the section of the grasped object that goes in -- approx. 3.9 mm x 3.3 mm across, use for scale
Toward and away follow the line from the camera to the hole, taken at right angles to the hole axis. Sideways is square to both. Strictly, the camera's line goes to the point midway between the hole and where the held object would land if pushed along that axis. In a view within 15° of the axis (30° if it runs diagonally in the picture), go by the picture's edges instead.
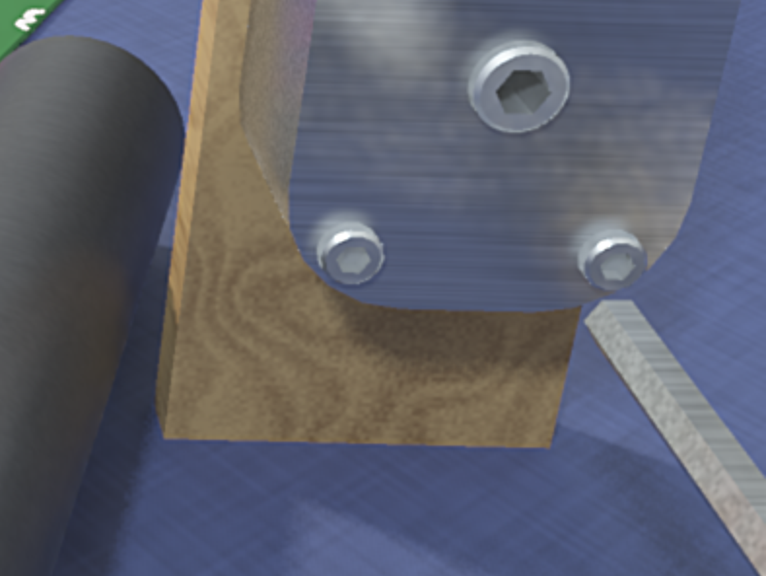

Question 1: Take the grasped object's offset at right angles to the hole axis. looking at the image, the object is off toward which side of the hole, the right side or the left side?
the left side

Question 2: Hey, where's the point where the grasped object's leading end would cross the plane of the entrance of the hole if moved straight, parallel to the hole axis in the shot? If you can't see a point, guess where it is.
(508, 179)

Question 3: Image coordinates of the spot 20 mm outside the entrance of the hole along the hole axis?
(641, 234)

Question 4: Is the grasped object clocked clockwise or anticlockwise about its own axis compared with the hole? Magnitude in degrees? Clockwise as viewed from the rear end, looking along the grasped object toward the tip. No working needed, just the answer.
2° anticlockwise

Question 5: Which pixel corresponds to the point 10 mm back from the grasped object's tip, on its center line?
(680, 415)

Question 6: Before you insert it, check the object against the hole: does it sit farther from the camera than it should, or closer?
Farther

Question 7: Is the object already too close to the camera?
No

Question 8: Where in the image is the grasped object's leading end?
(611, 318)

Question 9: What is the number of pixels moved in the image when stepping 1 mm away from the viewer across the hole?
11.3

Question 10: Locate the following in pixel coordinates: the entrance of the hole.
(523, 92)

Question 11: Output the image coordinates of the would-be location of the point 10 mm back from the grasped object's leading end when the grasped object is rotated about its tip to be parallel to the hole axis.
(680, 413)
